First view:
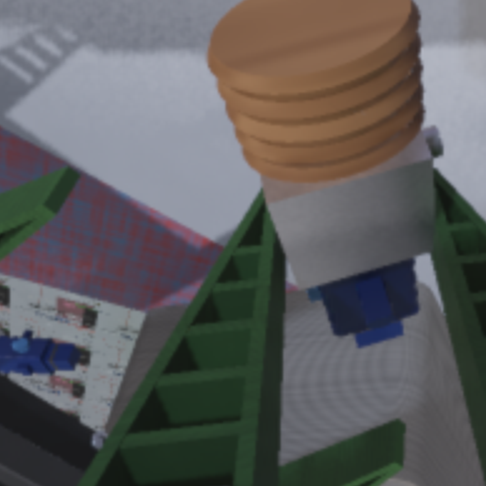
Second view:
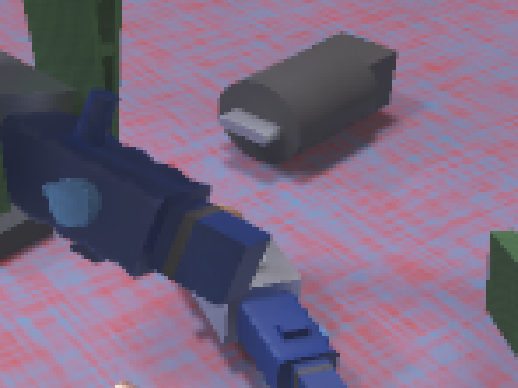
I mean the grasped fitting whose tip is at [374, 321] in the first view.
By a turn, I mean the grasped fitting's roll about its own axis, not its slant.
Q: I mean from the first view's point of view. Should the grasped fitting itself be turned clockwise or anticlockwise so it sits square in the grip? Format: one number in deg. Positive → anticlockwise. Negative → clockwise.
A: -10
